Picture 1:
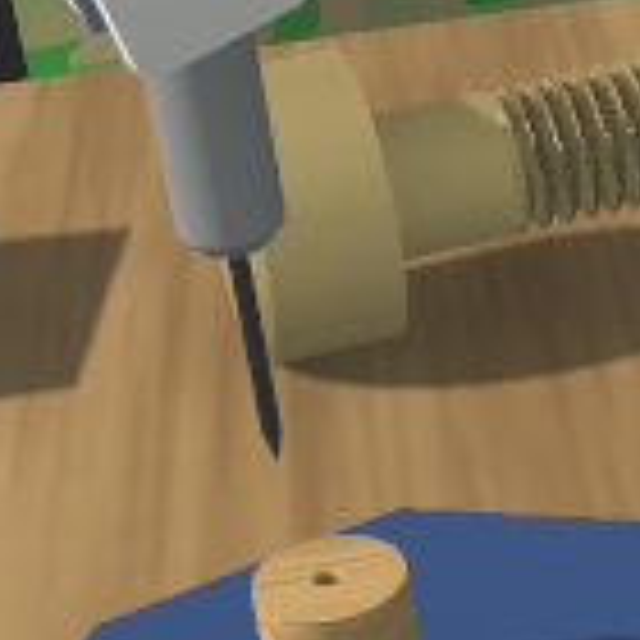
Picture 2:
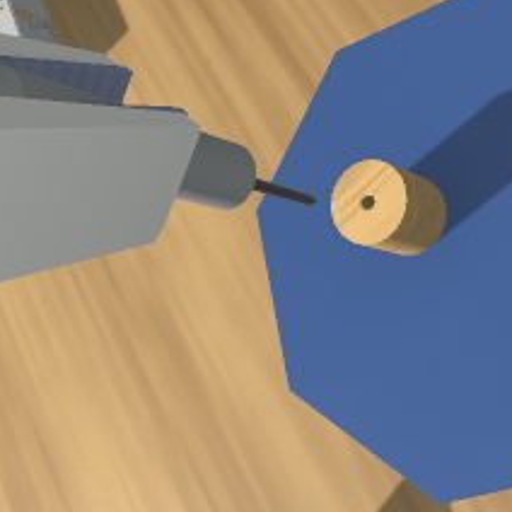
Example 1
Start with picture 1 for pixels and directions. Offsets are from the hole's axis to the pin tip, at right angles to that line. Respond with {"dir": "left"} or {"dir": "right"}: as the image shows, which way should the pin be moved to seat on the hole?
{"dir": "right"}

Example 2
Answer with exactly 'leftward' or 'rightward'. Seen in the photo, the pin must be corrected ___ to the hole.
rightward
